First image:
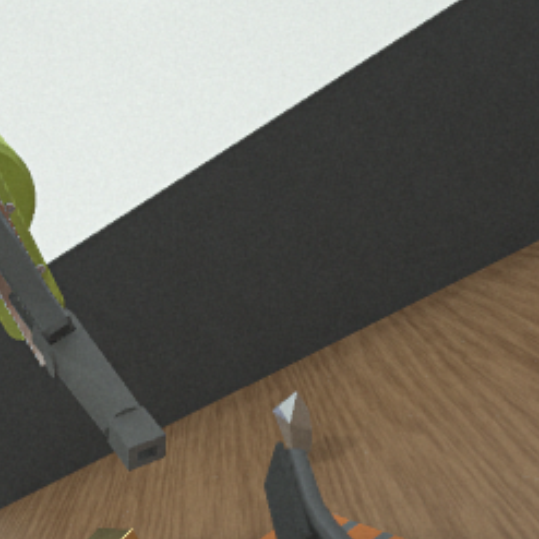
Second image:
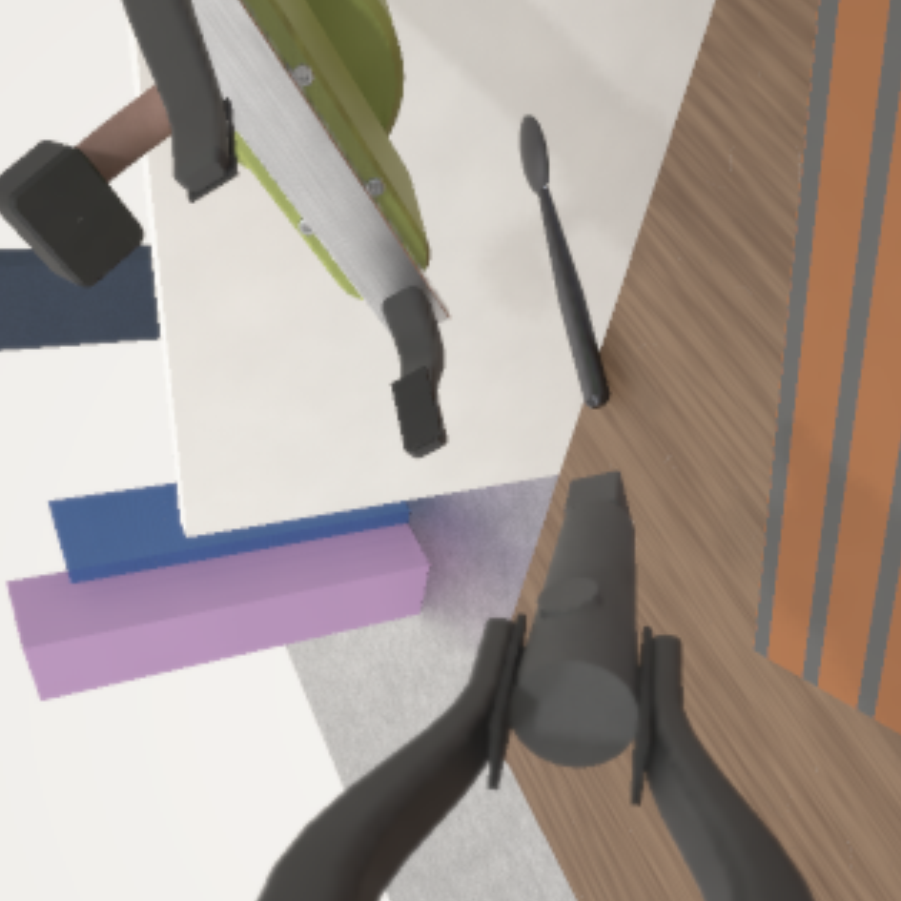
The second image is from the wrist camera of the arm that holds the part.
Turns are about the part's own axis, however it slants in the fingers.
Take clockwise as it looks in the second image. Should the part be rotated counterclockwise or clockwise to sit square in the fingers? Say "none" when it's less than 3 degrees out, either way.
Clockwise
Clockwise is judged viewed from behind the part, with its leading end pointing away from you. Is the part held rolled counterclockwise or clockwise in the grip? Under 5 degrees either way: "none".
Counterclockwise
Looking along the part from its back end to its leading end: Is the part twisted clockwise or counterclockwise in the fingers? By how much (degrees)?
Counterclockwise, 18 degrees
